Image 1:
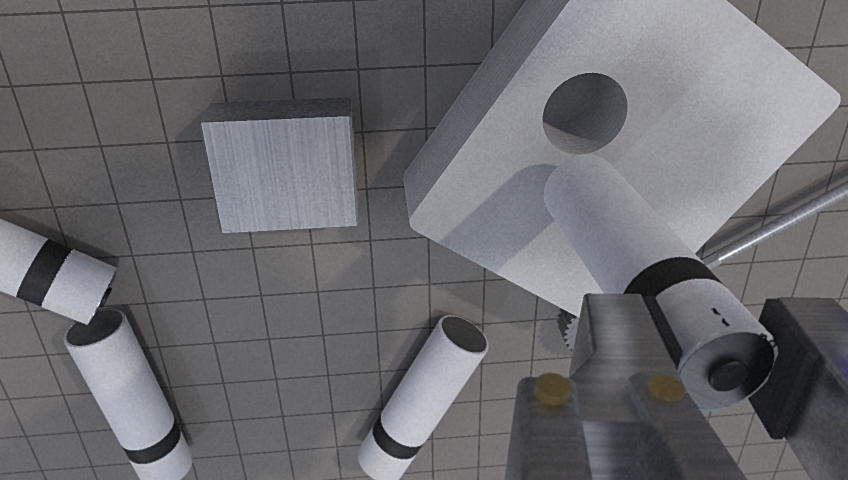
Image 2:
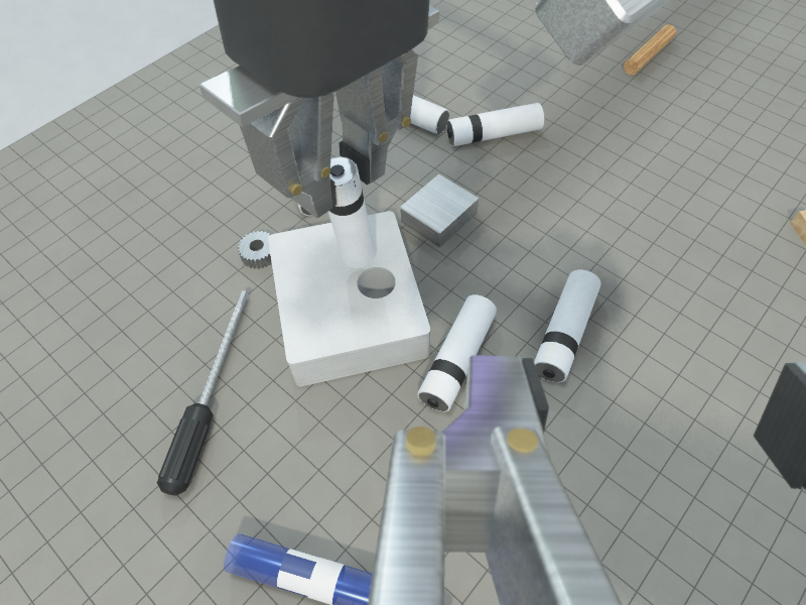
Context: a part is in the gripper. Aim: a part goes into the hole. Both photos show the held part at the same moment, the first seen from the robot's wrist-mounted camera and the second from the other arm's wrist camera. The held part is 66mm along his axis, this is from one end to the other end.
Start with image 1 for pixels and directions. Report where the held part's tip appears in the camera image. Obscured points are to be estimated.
[579, 188]

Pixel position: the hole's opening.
[585, 114]

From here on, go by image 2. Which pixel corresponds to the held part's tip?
[358, 254]

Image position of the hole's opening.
[376, 282]

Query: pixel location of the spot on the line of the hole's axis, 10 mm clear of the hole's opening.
[375, 271]

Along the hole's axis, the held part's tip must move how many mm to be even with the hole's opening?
10 mm

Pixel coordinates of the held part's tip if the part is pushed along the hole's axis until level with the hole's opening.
[360, 265]

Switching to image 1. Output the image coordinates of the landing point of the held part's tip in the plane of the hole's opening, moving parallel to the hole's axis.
[568, 170]

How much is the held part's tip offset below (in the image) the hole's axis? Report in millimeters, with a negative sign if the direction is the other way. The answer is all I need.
+15

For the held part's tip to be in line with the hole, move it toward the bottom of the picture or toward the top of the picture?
up

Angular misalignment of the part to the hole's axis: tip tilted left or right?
left

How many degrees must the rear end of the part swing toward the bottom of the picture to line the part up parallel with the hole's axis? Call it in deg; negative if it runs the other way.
0

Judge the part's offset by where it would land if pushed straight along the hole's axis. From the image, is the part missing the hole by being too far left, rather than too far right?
Yes

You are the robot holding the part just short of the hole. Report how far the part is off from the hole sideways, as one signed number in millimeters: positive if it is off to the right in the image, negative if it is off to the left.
-2 mm
